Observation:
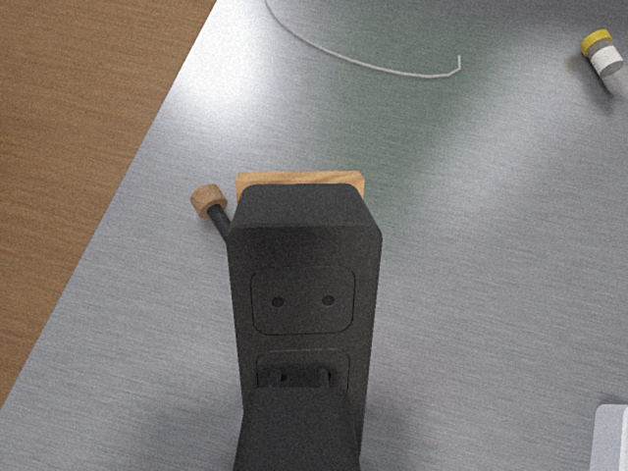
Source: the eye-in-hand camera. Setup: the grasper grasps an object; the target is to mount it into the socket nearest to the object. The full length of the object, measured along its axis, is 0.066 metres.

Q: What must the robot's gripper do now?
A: Swing the object's tail end 2.5° right and 4.2° to the far side, pivoting on its tip. Shift the object 1.6 mm right and 6.6 mm to the far side. Then guide it straight in.
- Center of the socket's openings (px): (303,377)
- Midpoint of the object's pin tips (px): (299,372)
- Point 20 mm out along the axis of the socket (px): (305,419)
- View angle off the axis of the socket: 46.8°
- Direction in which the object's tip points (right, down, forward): [-0.01, -0.36, 0.93]
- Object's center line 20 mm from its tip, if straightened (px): (301,414)
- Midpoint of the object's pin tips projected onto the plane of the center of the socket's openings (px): (298,366)
